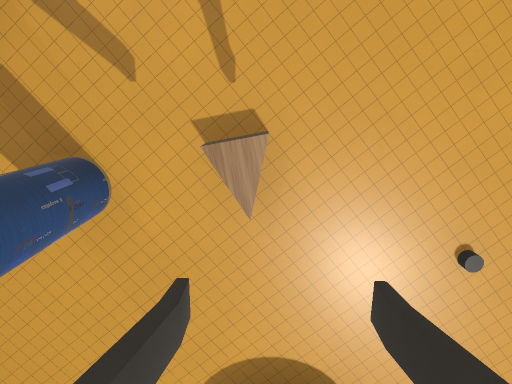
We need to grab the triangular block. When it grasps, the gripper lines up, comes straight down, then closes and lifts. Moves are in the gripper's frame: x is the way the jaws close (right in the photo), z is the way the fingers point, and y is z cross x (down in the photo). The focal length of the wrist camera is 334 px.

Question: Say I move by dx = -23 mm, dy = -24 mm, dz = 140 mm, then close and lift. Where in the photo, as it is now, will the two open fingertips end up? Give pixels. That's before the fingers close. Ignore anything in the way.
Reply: (196, 167) and (284, 168)

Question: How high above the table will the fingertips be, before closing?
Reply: 25 mm

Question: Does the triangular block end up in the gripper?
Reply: Yes
